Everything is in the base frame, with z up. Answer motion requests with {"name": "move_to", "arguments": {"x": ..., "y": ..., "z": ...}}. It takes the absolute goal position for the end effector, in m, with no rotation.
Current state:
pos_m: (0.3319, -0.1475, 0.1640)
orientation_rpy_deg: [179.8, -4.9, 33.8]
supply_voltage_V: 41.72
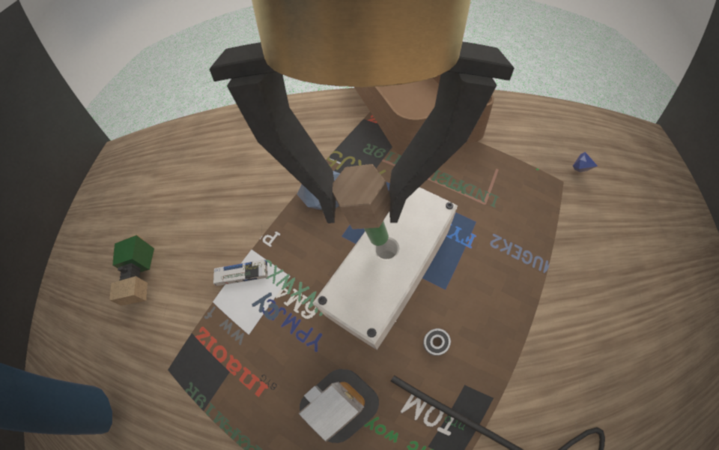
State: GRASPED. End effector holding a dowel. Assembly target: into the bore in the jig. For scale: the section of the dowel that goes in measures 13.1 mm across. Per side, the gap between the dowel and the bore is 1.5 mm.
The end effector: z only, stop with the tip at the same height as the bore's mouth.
{"name": "move_to", "arguments": {"x": 0.3319, "y": -0.1475, "z": 0.1489}}
